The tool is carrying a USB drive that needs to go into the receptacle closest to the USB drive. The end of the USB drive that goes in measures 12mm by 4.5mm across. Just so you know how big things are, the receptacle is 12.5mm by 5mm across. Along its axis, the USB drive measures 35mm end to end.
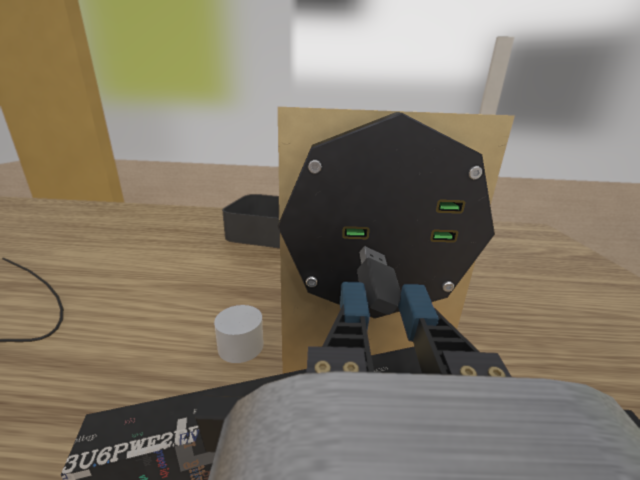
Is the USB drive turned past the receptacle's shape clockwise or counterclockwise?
clockwise
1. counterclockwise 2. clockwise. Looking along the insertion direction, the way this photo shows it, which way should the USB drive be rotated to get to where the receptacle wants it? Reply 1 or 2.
1
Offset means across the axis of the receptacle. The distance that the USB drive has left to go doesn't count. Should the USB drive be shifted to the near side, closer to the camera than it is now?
Yes
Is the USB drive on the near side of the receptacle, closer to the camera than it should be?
No
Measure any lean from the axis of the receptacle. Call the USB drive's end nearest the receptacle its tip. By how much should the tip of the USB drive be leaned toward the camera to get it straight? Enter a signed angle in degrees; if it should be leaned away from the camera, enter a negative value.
-11°
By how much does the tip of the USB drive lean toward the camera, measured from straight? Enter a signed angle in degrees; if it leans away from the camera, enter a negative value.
11°
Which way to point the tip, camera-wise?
Away from the camera.
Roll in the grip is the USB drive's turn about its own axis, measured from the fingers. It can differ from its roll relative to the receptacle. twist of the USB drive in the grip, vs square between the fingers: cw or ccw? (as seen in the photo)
cw
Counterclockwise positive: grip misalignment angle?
-26°
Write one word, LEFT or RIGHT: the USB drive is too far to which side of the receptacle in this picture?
RIGHT
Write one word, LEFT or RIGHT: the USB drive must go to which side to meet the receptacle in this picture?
LEFT
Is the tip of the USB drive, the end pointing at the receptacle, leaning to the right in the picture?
Yes
